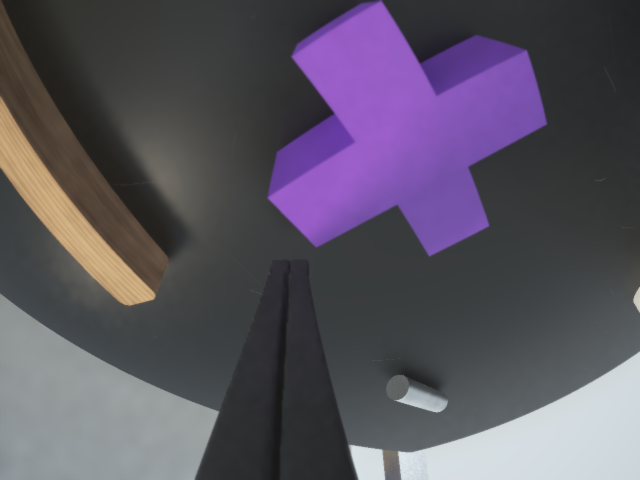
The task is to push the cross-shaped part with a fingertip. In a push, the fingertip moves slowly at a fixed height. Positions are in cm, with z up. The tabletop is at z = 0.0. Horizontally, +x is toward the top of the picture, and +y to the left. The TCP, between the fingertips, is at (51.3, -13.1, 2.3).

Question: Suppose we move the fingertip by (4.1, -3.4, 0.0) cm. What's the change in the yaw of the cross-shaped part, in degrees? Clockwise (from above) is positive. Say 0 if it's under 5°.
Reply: 0
